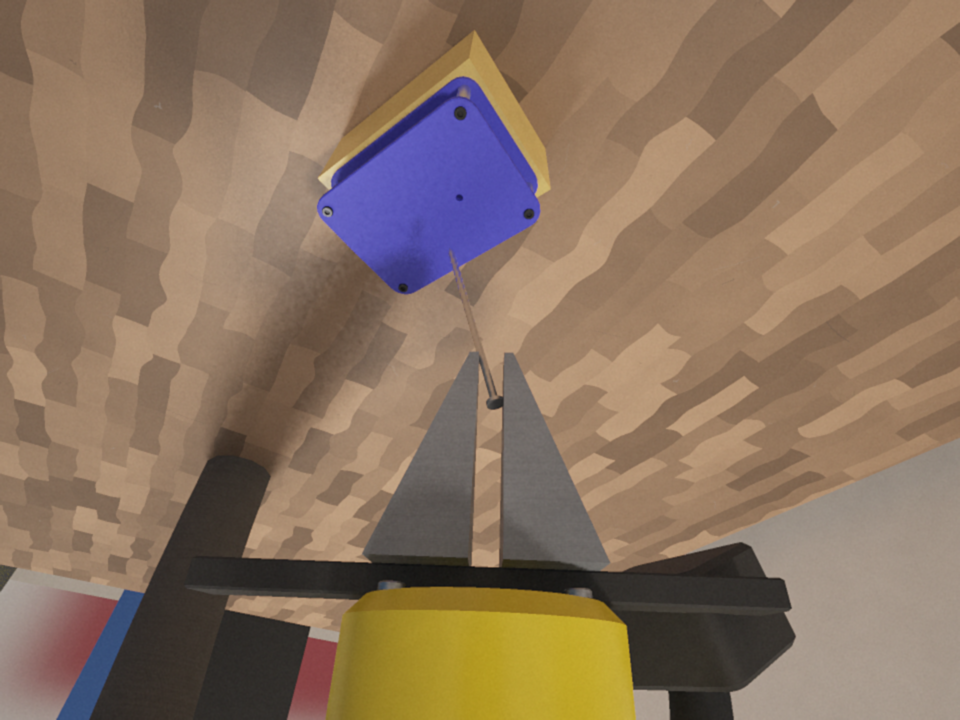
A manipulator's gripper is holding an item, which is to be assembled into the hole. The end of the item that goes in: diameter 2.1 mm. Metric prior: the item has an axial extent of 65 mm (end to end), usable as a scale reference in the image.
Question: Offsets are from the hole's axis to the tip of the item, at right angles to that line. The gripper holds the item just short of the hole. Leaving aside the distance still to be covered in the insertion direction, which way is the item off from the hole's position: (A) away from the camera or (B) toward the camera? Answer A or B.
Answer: B

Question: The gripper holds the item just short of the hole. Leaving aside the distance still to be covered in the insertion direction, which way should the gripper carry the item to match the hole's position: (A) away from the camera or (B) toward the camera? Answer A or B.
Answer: A

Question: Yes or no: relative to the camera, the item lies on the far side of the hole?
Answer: No

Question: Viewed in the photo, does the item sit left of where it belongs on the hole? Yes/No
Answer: Yes

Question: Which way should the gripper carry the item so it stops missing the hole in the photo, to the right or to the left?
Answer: It should carry it to the right.

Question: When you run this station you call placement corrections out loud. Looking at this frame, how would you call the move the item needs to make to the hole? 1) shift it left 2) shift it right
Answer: 2

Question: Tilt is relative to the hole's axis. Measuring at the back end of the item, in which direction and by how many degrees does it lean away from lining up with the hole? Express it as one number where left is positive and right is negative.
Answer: -14.9°

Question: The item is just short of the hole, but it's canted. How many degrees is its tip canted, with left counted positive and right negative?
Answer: +14.9°
